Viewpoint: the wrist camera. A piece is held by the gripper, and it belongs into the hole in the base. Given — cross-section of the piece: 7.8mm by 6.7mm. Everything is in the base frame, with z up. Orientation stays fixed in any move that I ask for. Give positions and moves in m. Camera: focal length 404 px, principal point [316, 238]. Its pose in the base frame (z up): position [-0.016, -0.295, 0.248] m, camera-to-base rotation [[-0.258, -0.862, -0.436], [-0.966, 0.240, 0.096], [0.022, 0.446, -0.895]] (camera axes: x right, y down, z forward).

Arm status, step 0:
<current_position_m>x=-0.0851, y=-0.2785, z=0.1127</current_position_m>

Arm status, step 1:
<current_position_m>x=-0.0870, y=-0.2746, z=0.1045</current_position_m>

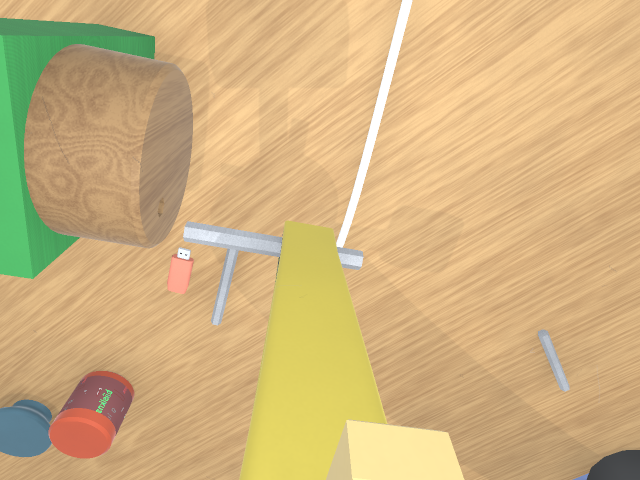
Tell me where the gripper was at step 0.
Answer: x=-0.0851, y=-0.2785, z=0.1127
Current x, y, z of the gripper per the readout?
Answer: x=-0.0870, y=-0.2746, z=0.1045
